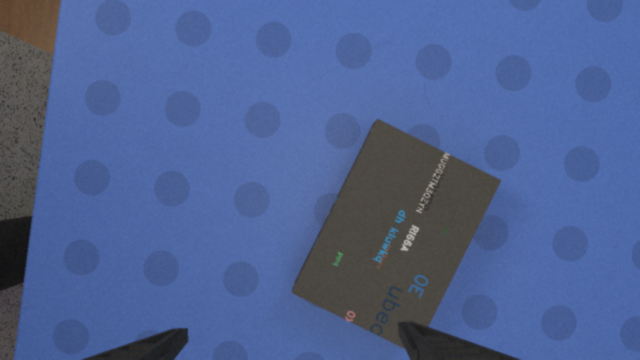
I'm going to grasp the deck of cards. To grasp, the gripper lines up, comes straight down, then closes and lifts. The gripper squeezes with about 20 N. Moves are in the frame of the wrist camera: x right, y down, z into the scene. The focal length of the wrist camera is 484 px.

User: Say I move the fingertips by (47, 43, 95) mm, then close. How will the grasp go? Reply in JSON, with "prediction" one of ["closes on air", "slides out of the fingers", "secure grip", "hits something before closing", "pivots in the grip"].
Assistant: {"prediction": "closes on air"}

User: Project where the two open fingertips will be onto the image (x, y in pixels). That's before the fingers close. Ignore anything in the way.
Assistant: (327, 358) and (459, 355)

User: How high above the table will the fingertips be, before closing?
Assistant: 8 mm
